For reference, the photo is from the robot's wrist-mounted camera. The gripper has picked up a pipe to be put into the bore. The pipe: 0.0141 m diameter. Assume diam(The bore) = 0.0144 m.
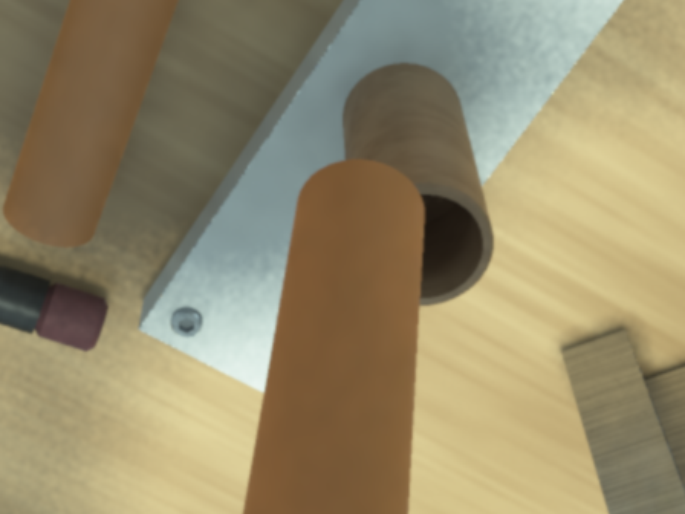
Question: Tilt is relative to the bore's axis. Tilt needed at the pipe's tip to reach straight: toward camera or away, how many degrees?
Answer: Away, 8°
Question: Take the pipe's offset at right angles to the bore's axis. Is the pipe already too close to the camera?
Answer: Yes
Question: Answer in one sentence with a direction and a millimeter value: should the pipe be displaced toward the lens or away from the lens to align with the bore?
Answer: It should be displaced 11.3 mm away from the lens.
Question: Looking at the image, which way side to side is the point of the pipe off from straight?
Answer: Right
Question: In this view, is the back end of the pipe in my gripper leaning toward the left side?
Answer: Yes
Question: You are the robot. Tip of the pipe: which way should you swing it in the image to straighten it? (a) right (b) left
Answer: b
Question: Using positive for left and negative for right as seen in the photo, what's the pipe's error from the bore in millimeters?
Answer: +6.6 mm
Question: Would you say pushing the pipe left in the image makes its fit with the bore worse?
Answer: Yes
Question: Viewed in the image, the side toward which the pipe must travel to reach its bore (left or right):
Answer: Right
